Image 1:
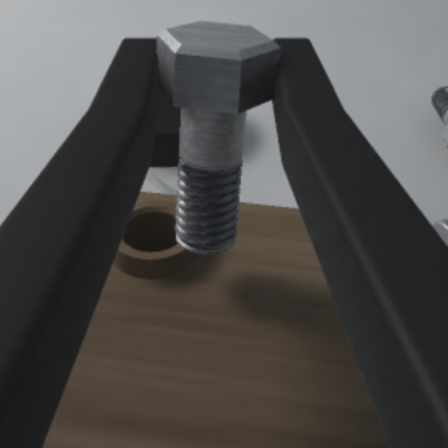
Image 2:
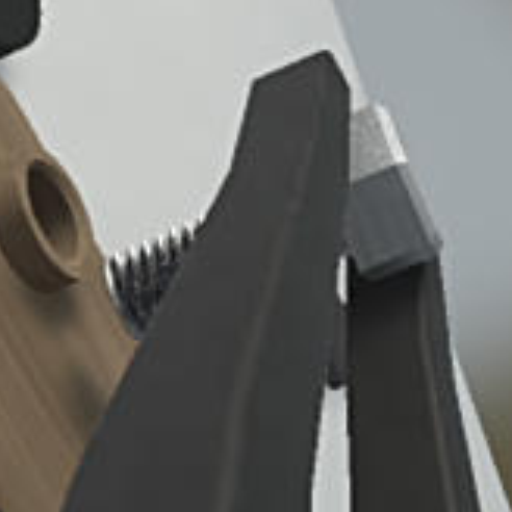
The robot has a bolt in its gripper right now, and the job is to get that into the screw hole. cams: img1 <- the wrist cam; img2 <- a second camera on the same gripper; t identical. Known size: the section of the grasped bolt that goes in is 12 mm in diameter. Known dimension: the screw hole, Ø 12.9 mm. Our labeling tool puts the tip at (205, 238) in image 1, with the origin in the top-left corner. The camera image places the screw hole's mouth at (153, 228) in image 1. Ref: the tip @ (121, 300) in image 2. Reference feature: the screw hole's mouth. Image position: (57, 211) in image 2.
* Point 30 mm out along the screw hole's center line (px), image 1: (146, 99)
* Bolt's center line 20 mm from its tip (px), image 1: (211, 142)
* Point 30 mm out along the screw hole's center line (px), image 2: (265, 123)
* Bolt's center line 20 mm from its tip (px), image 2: (266, 239)
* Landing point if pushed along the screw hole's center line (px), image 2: (90, 312)
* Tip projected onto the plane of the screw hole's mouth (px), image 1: (205, 256)
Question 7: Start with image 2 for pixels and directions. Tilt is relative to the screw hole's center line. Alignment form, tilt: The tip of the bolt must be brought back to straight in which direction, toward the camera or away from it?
The tip must be brought back 8° away from the camera.
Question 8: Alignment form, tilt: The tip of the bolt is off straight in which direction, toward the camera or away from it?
The tip is off straight by 8° toward the camera.
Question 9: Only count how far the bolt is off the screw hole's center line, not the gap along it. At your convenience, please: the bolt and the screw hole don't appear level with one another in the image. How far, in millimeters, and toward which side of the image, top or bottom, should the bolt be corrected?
Toward the top, 13.5 mm
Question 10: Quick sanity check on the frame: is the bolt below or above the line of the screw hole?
Below
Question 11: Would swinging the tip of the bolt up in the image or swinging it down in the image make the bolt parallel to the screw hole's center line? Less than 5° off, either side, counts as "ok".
ok
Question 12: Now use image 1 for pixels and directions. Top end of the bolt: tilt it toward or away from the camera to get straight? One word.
toward
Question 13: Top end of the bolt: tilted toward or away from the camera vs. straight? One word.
away
